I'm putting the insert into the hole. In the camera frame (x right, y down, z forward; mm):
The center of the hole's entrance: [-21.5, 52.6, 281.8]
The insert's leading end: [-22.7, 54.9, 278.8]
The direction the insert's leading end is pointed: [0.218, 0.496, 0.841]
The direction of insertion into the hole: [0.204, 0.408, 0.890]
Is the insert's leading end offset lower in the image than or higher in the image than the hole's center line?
lower
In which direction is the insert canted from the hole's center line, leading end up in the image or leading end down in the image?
down
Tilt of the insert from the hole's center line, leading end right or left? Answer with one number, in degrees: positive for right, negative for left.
1
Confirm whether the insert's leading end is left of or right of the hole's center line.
left
